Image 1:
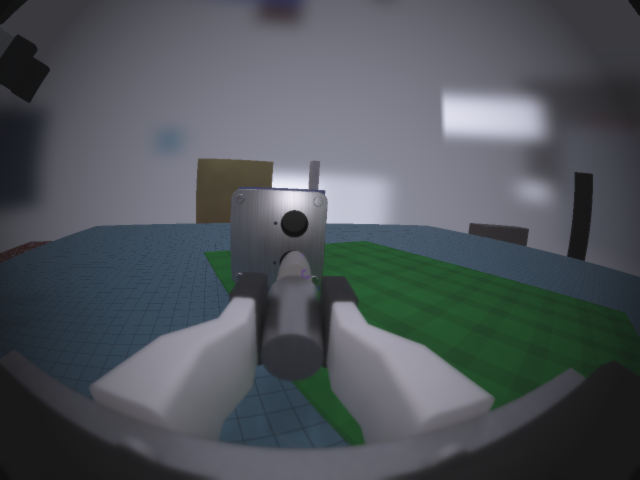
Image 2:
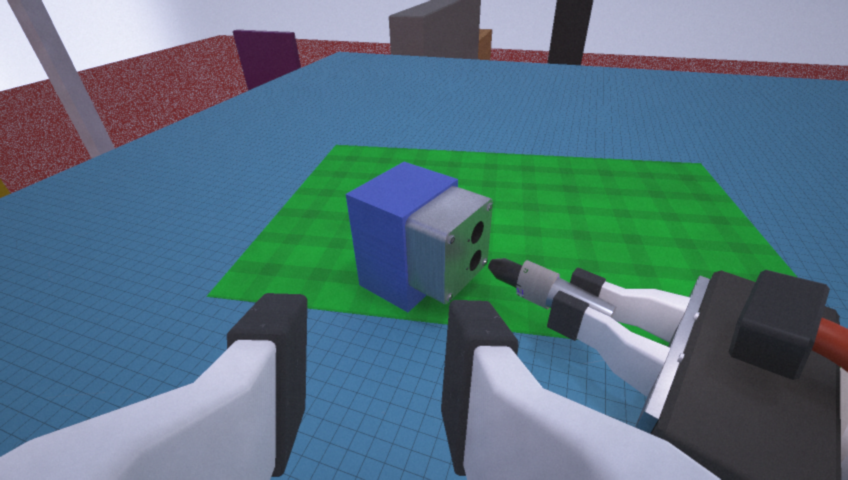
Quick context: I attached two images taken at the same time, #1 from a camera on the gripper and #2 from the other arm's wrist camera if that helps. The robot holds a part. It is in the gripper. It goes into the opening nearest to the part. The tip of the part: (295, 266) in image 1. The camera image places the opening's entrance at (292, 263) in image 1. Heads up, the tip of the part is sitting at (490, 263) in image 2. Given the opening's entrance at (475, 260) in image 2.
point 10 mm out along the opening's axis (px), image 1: (293, 268)
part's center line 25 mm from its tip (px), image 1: (294, 282)
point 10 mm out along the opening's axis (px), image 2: (488, 266)
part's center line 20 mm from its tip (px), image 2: (518, 276)
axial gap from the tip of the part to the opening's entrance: 11.0 mm
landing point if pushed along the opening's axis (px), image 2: (476, 257)
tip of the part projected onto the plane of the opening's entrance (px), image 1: (294, 260)

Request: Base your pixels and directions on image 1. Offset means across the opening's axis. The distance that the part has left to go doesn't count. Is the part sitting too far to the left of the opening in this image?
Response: No

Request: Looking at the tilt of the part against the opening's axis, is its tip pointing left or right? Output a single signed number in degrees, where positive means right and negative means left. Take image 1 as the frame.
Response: +1

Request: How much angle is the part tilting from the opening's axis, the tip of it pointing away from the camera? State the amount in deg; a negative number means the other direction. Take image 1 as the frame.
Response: 0

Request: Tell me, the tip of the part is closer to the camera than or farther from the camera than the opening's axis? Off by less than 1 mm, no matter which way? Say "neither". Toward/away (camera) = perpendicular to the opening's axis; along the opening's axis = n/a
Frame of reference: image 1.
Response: closer

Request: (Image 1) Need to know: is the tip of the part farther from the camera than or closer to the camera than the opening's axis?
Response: closer

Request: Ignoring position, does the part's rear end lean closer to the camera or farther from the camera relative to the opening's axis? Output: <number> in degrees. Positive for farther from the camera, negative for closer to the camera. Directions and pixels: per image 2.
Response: -1
